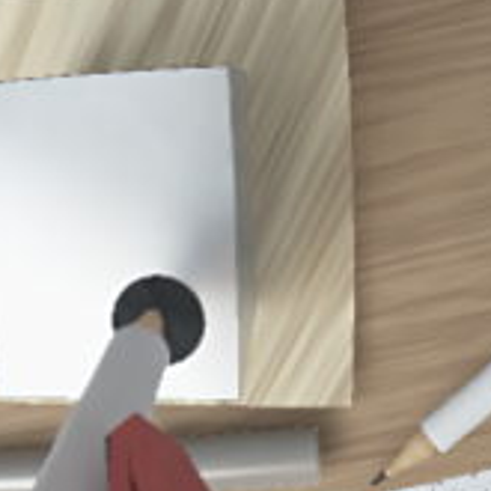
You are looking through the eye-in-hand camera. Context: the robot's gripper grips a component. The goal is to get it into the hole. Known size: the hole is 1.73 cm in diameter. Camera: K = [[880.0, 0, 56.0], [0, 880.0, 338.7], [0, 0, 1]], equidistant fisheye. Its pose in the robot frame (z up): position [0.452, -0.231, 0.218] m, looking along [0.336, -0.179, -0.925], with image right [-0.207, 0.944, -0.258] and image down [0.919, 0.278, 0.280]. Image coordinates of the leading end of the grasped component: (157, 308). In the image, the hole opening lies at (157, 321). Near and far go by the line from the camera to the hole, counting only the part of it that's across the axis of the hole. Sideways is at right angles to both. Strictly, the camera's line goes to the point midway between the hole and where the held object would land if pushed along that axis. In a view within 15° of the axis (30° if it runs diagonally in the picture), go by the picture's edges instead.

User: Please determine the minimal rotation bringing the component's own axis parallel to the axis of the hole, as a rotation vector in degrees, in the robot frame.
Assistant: [2, -6, 0]
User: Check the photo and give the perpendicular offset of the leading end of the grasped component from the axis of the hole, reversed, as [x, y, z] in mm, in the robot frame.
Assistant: [2.8, 0.6, 0.0]
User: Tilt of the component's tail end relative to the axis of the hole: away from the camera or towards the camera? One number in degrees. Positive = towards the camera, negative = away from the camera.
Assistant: -6
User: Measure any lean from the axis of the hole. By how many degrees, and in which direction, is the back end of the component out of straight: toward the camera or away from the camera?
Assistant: 6°, away from the camera
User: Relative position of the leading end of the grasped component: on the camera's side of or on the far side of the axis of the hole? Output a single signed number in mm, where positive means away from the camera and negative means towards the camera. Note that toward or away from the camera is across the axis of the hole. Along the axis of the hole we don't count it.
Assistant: -2.6
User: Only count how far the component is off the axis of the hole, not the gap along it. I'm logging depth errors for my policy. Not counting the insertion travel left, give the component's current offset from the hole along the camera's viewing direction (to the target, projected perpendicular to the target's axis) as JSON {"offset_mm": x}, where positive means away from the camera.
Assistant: {"offset_mm": -2.6}
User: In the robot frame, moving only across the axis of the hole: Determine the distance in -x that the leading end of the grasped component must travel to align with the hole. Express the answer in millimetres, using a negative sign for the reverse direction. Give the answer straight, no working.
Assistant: -2.8
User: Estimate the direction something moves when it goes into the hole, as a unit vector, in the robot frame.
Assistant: [0.00, 0.00, -1.00]
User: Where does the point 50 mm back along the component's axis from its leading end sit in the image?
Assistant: (95, 452)
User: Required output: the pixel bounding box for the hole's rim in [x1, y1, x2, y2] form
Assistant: [110, 274, 206, 368]
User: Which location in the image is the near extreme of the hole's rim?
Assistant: (181, 281)
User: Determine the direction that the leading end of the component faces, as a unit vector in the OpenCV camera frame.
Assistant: [0.25, -0.39, 0.89]
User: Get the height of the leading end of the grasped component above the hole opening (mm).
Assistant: 1.4 mm
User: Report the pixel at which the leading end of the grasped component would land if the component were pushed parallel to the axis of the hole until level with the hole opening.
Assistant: (158, 306)
